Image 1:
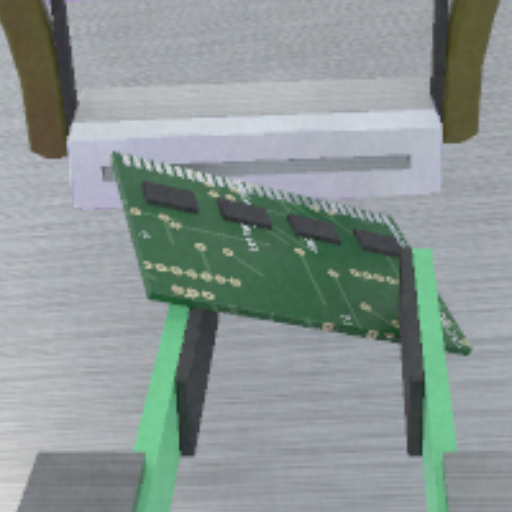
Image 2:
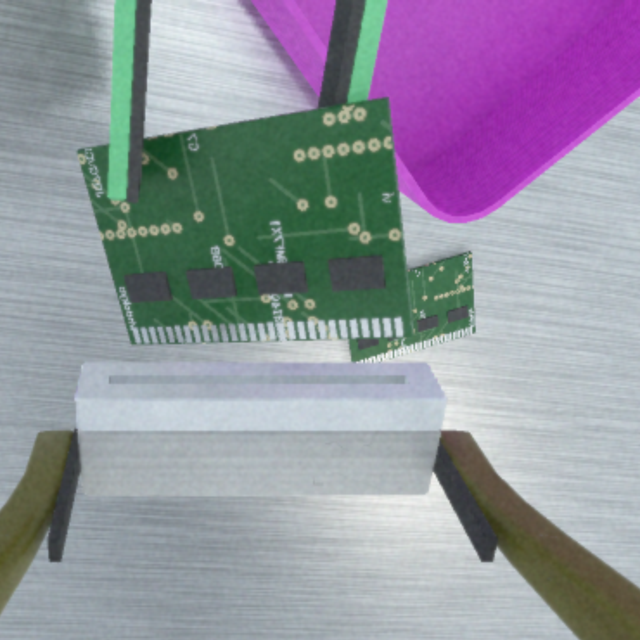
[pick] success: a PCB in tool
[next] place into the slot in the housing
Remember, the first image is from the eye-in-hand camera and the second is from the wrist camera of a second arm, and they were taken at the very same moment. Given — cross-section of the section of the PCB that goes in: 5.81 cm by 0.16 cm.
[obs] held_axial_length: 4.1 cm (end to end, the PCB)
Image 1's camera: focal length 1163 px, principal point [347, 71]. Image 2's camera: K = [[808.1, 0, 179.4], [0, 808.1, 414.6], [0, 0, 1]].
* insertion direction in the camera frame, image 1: [-0.08, -0.41, 0.91]
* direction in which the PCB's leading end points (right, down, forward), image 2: [0.23, 0.86, 0.45]
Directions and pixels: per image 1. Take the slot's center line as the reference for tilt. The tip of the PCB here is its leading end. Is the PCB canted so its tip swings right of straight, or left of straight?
Left
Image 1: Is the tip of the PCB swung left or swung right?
It's swung left.
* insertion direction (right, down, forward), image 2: [0.00, 0.85, 0.53]
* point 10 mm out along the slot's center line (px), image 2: [260, 334]
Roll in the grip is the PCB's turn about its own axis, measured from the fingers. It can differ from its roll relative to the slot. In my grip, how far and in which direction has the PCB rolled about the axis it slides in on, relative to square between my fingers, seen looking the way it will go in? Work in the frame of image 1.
26° clockwise
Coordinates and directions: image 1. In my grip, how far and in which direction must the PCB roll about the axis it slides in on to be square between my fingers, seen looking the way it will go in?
26° counterclockwise
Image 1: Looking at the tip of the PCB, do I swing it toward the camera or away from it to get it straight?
Away
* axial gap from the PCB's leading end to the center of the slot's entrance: 9.0 mm
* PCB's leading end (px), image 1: [258, 188]
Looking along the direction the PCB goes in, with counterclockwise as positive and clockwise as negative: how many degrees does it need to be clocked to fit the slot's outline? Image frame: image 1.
25°
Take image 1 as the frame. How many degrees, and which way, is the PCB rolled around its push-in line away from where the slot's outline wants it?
25° clockwise.
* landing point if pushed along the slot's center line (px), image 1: [258, 165]
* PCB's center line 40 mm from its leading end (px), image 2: [218, 129]
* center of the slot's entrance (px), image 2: [258, 379]
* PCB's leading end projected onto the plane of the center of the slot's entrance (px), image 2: [258, 380]
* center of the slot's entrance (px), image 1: [258, 167]
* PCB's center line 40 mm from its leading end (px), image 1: [320, 324]
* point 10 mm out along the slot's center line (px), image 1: [258, 193]
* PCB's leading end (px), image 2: [260, 340]
